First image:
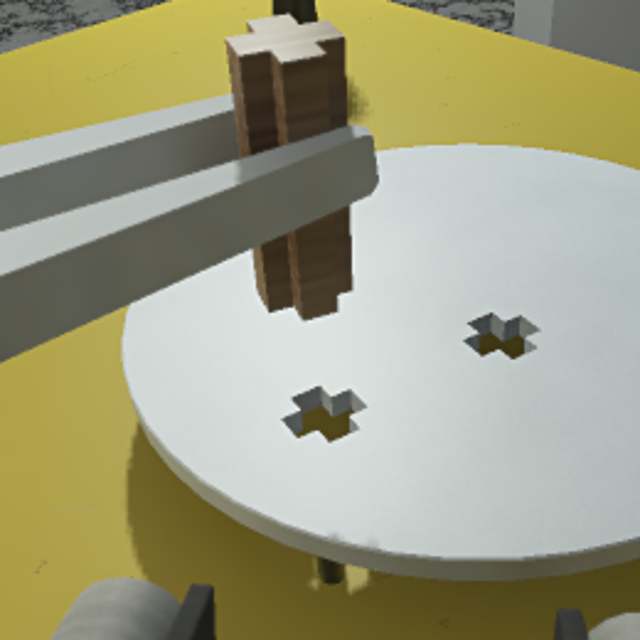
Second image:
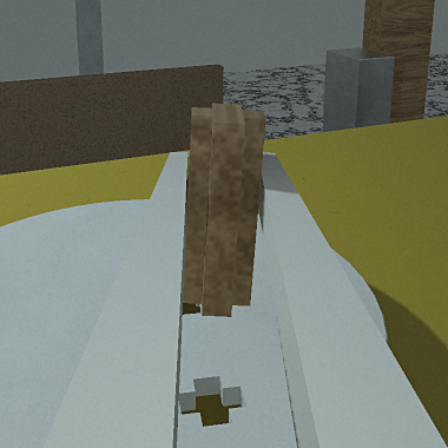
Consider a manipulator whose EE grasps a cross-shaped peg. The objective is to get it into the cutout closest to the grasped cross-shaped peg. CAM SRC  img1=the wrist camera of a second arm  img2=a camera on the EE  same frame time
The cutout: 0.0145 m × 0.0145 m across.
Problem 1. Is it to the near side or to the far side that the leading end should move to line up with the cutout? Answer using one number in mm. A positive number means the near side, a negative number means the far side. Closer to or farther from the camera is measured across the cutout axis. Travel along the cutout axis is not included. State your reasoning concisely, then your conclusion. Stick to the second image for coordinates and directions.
The second image: leading end at [215, 296], cutout at [211, 399]
The first image: leading end at [305, 291], cutout at [324, 413]
Let g be the gap along the axis, d the offset away from the second image's camera, and s the offset to the right in the second image
s ≈ 0.9 mm
In the second image it looks 19.4 mm out along the axis: 0.75 g + 0.66 d = 19.4
In the first image it looks -1.1 mm across the axis (right is positive): 0.96 d + 0.27 s = -1.1
Solving: g = 27.1 mm, d = -1.4 mm
=> -1.4
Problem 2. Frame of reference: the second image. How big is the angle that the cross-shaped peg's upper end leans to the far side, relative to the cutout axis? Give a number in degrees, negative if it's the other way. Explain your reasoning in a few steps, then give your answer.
Leading end at [215, 296]
30 mm back along its center line: [224, 161]
If it were straight, that would be at [215, 161]
The difference has a component of 0.6 px to the far side
At about 1.78 px/mm, that's 0.6 / 1.78 = 0.3 mm
Its upper end leans asin(0.3 / 30) = 1° that way, so its leading end points to the near side
=> 1
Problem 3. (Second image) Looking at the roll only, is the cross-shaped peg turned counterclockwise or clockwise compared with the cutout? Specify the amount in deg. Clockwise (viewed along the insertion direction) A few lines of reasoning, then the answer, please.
Across its leading end, its midline runs from [182, 295] to [249, 298]
Matched to the cutout, that would run from [182, 298] to [248, 295]
So it's rolled about 9° clockwise
=> 9 deg clockwise
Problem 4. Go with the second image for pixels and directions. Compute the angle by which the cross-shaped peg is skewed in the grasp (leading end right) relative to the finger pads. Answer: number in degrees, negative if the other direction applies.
-2
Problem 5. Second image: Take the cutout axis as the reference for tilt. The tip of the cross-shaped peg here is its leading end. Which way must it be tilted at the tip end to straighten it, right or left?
right
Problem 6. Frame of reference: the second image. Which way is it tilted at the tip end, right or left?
left
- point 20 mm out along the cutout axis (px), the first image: [315, 322]
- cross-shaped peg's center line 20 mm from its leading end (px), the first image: [296, 177]
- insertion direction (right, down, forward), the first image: [0.04, 0.74, 0.67]
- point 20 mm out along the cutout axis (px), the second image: [211, 321]
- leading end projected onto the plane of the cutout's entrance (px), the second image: [215, 404]
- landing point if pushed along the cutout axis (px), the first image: [319, 418]
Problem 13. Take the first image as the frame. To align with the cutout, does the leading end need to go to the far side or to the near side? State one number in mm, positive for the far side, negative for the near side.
1.2
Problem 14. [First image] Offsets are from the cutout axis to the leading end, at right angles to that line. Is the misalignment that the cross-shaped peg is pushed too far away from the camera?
No
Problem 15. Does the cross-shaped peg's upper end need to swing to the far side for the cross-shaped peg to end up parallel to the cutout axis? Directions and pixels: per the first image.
yes
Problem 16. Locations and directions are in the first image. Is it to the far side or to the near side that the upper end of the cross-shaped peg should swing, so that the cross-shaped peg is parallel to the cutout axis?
far side
